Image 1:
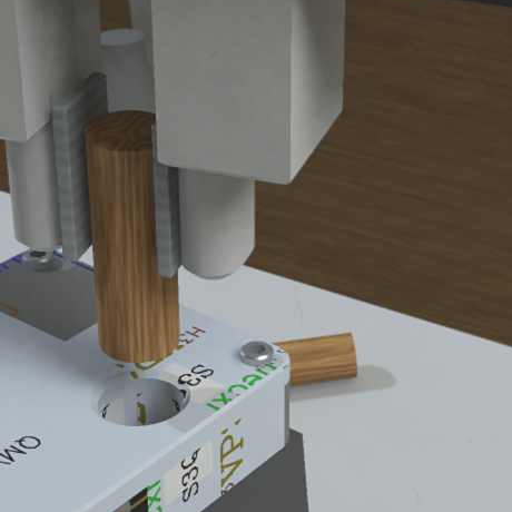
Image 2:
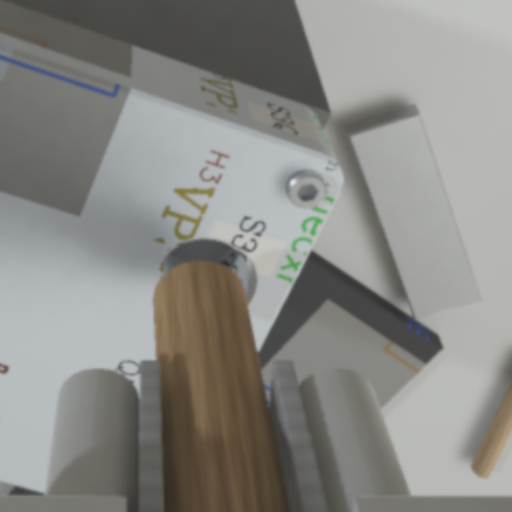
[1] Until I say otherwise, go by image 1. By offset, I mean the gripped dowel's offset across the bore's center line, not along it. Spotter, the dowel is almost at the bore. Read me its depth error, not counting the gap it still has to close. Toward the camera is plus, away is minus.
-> -4.1 mm

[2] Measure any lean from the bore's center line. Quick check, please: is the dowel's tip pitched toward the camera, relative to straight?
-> No

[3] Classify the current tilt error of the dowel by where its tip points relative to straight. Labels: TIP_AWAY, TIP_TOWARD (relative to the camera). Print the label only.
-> TIP_AWAY
